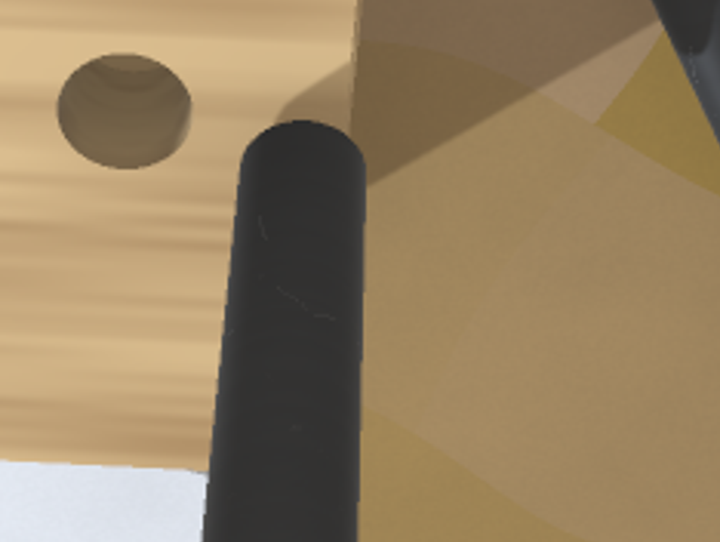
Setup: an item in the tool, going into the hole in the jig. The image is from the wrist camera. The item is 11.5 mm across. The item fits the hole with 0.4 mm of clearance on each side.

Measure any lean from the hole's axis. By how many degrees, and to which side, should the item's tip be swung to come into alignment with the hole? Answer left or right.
3.1 degrees, left
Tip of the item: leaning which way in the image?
Right
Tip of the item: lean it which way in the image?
Left
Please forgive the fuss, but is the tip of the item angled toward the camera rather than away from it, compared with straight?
Yes
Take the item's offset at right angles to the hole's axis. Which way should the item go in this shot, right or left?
It should go left.
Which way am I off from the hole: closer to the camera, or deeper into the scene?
Deeper into the scene.
